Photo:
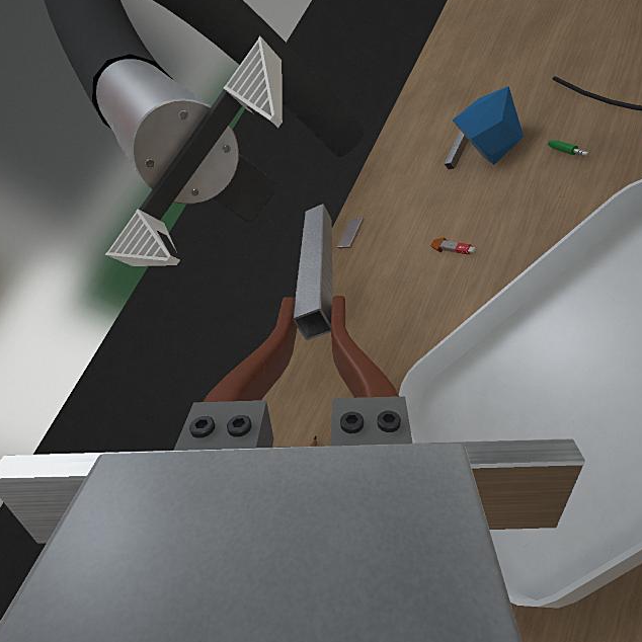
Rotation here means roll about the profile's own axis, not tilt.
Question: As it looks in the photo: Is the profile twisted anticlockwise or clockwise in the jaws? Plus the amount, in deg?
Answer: anticlockwise, 21°

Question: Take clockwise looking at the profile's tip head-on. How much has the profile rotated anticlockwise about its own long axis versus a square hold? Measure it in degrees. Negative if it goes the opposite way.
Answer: -21

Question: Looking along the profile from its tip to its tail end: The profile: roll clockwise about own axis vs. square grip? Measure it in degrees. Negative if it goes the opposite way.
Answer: 21

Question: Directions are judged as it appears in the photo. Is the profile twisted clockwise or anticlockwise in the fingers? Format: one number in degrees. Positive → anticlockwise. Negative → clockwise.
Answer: 21
